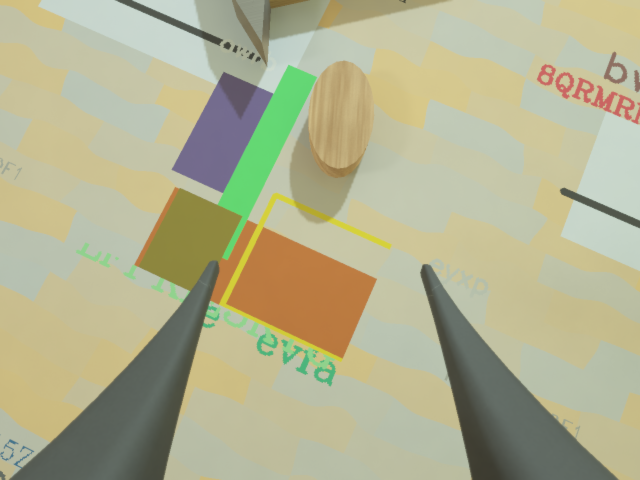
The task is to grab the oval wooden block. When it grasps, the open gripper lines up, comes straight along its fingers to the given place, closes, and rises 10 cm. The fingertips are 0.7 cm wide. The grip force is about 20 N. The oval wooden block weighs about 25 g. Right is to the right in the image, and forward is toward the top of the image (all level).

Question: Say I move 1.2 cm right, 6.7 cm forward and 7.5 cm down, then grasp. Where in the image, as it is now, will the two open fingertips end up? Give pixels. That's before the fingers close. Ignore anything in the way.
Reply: (277, 162) and (400, 165)

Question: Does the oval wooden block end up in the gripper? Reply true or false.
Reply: false

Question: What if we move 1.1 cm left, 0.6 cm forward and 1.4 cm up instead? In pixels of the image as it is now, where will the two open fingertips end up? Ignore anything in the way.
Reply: (173, 245) and (400, 249)

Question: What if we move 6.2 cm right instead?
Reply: (381, 265) and (582, 268)

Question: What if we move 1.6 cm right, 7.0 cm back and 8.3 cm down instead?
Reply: (281, 389) and (409, 391)

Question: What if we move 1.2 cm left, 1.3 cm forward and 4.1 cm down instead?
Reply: (218, 243) and (371, 246)

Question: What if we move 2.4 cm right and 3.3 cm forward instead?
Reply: (283, 180) and (479, 184)

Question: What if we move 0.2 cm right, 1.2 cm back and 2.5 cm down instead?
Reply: (238, 294) and (409, 297)

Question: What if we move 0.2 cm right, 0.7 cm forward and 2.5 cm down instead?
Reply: (239, 252) and (407, 255)
